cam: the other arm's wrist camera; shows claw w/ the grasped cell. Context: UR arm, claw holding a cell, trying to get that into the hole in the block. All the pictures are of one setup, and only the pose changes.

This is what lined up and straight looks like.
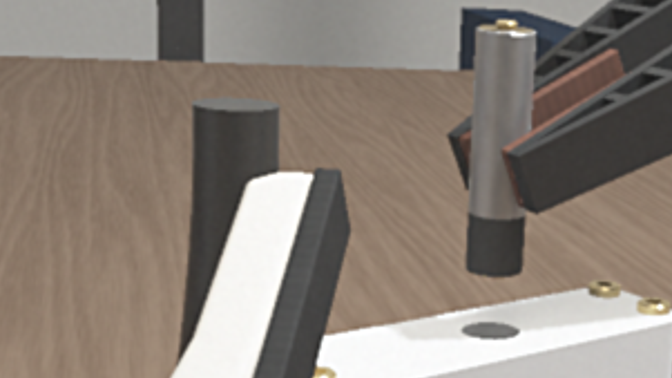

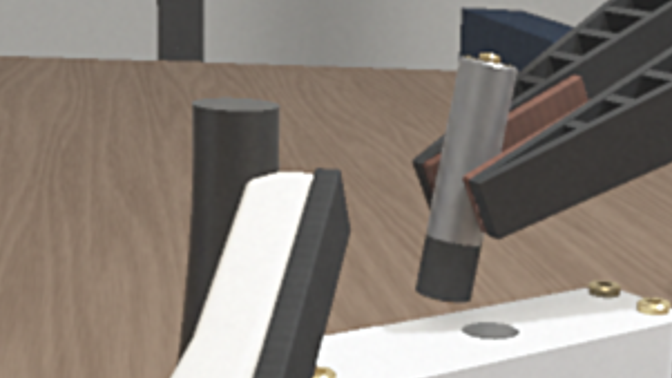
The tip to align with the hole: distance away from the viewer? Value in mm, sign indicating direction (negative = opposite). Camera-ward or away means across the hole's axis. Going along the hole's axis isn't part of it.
-2
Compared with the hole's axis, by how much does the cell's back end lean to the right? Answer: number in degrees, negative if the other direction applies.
9
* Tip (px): [442, 296]
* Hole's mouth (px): [490, 331]
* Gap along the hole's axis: 6 mm

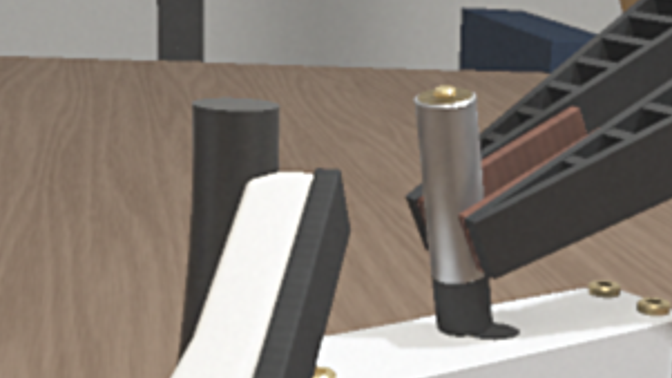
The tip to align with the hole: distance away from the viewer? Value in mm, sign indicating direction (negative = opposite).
1
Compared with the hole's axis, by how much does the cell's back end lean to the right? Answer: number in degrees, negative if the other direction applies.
-7
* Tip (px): [464, 325]
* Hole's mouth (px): [490, 331]
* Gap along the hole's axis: 1 mm

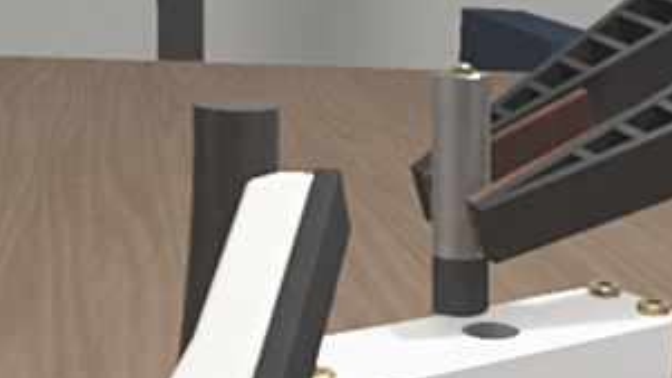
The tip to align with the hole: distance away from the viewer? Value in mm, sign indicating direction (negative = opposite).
-1
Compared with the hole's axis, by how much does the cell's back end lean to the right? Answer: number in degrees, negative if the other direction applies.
-2
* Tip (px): [460, 311]
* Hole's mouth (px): [490, 331]
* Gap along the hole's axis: 3 mm

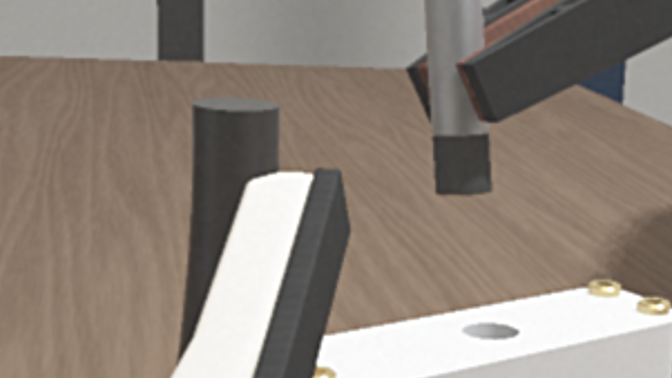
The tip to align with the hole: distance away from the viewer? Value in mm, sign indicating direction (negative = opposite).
-8
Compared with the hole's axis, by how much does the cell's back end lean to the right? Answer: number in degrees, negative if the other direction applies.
-6
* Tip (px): [464, 193]
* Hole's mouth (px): [490, 331]
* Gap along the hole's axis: 24 mm

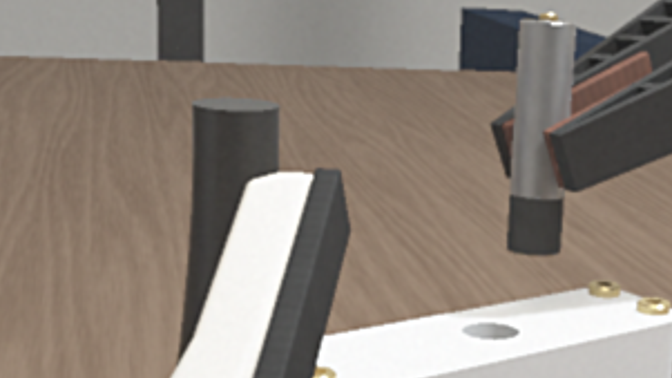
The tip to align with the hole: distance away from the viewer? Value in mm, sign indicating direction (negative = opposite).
-13
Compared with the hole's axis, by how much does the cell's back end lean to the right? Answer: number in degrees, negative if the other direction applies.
0
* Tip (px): [533, 252]
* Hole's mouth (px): [490, 331]
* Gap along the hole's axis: 12 mm
